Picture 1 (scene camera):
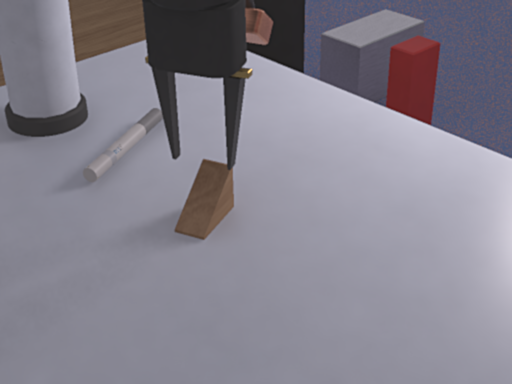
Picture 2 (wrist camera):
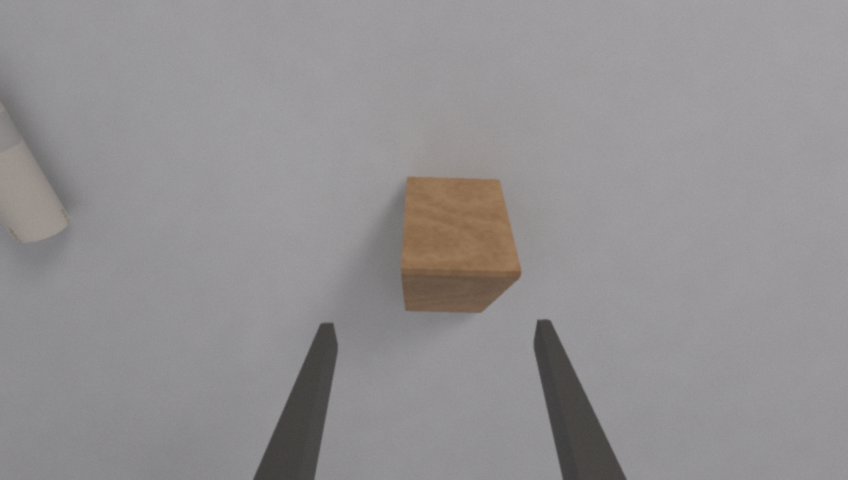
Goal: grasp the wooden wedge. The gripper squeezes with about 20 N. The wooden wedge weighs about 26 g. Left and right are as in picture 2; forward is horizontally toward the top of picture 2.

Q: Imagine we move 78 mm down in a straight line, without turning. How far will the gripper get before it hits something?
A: About 52 mm
